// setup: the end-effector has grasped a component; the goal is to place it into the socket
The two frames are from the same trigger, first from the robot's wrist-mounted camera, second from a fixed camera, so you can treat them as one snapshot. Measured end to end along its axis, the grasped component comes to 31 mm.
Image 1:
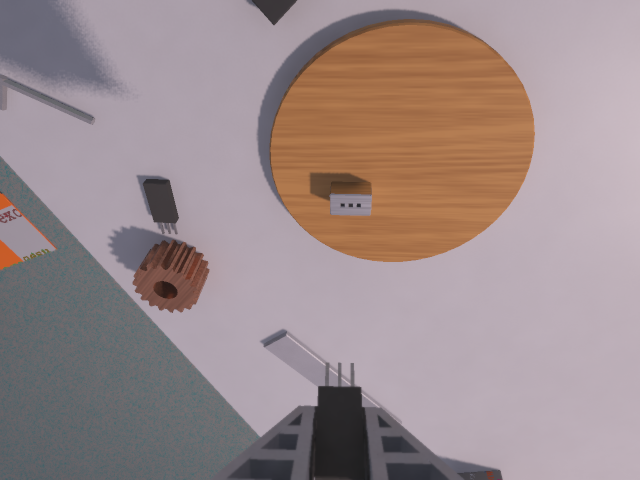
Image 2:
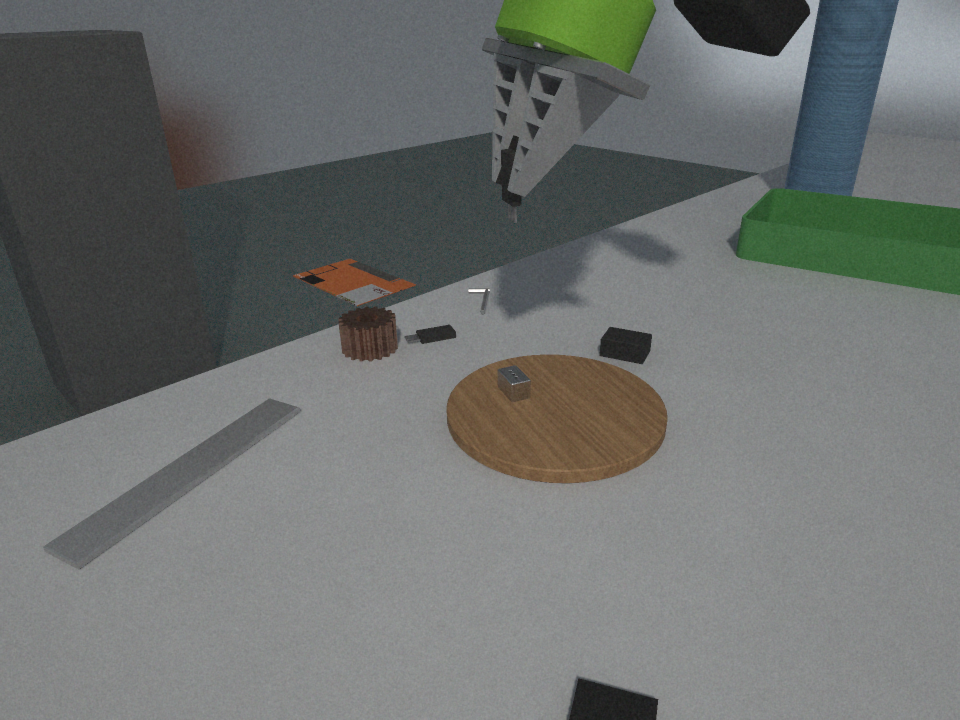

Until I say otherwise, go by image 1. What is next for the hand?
Swing the component's back end 2° left and 2° toward the camera, pivoting on its tip. Move the component 0.0013 m right and 0.0012 m toward the camera. Then slide it straight in.

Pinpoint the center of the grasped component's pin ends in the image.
(339, 363)

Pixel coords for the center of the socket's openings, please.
(350, 205)

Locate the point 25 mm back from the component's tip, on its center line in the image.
(339, 454)

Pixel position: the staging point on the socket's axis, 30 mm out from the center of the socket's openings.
(348, 248)

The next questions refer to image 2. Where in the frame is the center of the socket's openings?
(514, 374)

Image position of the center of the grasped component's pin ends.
(512, 220)

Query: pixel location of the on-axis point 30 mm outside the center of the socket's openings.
(514, 321)

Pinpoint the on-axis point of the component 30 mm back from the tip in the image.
(511, 154)

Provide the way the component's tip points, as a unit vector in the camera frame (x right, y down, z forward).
[0.04, 0.86, 0.51]

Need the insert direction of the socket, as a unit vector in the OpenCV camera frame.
[0.02, 0.88, 0.47]

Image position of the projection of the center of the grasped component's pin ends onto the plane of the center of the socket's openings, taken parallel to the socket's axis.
(510, 373)

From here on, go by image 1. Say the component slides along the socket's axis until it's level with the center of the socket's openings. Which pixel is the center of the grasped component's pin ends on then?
(347, 207)

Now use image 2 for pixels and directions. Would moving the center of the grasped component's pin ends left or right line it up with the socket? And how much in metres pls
right, 0.0016 m

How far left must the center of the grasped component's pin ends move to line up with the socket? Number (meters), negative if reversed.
-0.0016

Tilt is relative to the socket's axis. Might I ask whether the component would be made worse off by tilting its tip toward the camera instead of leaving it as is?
No

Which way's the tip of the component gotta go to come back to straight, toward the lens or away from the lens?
Toward

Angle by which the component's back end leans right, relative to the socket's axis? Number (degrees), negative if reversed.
-1

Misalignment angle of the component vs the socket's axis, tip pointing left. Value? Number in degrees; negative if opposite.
-1
